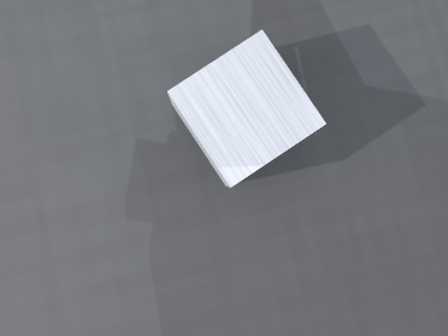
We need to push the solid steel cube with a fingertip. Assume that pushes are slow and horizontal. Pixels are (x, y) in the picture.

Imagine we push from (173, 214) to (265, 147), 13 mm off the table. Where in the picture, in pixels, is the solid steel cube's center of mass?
(242, 113)

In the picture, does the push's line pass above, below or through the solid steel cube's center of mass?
Below it

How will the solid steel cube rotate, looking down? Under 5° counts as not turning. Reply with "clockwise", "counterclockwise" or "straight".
counterclockwise
